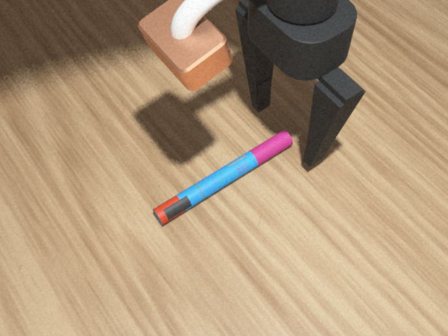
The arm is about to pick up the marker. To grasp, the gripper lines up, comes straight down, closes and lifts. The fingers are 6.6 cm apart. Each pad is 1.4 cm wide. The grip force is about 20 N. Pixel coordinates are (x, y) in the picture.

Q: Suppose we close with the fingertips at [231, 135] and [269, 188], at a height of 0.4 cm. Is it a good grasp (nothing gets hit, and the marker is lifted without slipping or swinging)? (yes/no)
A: yes
